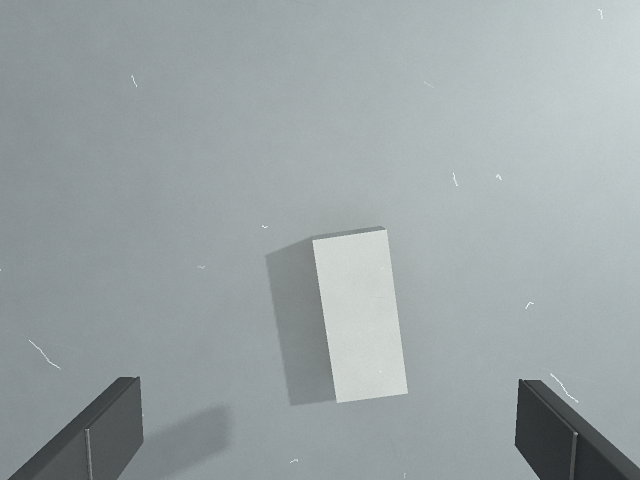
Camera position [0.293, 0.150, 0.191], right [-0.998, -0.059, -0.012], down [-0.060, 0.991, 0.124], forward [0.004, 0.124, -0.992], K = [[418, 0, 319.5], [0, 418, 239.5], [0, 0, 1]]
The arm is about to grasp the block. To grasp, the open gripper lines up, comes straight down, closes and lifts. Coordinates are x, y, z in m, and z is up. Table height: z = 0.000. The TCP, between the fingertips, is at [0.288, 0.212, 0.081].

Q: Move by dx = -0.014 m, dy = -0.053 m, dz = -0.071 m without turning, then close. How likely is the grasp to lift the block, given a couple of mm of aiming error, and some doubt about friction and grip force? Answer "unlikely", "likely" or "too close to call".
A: too close to call

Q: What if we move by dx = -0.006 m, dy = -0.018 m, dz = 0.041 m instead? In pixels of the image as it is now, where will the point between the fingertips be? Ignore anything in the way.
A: [368, 438]

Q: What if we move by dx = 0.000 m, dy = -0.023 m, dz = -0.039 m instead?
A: [331, 295]

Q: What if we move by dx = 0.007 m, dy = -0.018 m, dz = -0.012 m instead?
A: [309, 334]

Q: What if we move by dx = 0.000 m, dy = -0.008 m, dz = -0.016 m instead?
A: [329, 360]

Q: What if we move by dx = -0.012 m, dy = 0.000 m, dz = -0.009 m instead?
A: [368, 397]

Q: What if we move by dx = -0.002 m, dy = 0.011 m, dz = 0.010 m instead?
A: [334, 470]

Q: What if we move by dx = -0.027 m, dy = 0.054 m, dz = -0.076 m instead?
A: [376, 435]
